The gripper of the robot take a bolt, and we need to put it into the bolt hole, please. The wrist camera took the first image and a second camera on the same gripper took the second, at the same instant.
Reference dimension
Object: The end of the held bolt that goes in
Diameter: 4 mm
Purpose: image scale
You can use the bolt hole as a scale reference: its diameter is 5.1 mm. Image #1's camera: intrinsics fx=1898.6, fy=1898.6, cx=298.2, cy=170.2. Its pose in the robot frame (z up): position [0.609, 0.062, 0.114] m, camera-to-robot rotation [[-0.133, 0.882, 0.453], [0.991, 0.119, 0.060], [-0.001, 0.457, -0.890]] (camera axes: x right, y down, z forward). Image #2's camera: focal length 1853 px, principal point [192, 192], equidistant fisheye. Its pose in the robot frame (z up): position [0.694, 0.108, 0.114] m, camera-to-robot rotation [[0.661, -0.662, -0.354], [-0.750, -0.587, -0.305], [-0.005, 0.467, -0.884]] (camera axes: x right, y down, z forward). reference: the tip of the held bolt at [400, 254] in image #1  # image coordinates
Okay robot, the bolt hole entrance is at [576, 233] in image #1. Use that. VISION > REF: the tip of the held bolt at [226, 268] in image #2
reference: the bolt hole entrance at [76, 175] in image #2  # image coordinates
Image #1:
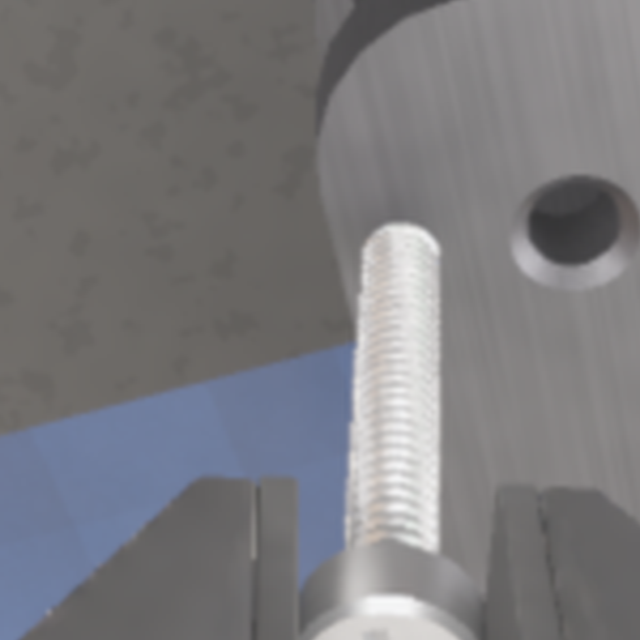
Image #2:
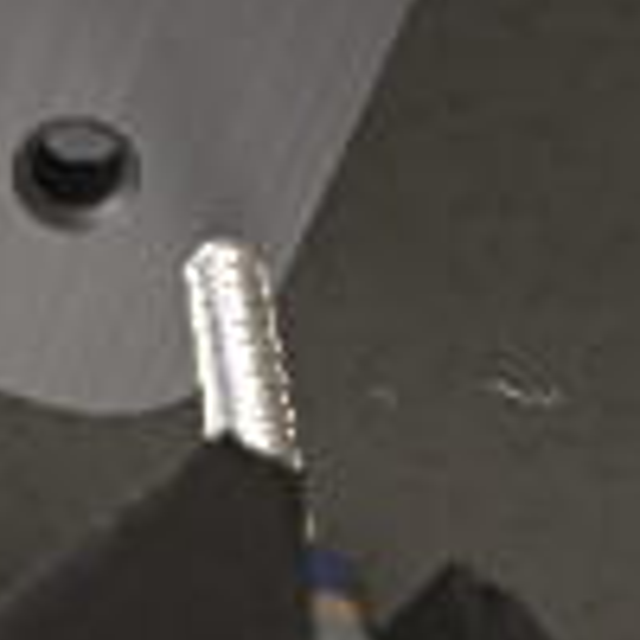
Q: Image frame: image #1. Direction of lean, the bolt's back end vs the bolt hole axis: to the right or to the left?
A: left
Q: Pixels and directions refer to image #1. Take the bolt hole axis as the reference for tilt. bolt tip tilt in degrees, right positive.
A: 4
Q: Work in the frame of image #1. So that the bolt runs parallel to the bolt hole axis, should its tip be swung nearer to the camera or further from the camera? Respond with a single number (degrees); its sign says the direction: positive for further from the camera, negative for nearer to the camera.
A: +1
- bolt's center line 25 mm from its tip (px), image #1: [391, 571]
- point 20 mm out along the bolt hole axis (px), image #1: [634, 456]
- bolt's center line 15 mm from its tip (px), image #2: [251, 431]
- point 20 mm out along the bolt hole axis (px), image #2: [48, 385]
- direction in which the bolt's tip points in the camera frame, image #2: [-0.06, -0.47, 0.88]
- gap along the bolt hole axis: 1.4 mm
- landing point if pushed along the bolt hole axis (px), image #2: [225, 254]
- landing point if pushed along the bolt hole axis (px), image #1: [399, 240]
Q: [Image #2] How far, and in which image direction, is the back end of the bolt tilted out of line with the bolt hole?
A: 4° to the right
